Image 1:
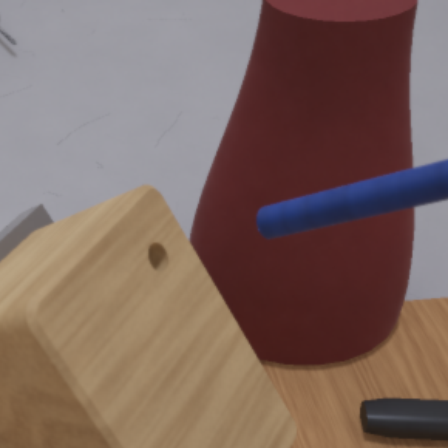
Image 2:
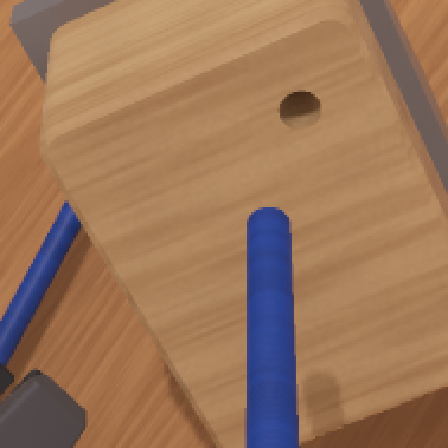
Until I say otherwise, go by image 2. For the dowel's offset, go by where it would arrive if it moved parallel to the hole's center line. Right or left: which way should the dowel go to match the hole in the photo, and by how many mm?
Right, 5.5 mm

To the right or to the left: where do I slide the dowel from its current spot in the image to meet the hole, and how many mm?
To the right, 5.5 mm

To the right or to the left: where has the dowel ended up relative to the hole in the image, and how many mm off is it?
To the left, 5.5 mm

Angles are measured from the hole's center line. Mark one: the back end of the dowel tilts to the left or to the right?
left

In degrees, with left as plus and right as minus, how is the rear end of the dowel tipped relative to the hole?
+4.4°

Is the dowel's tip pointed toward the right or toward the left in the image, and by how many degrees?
Toward the right, 4.4°

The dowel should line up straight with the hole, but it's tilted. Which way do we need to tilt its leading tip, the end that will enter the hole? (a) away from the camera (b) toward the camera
a

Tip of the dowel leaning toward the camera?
Yes
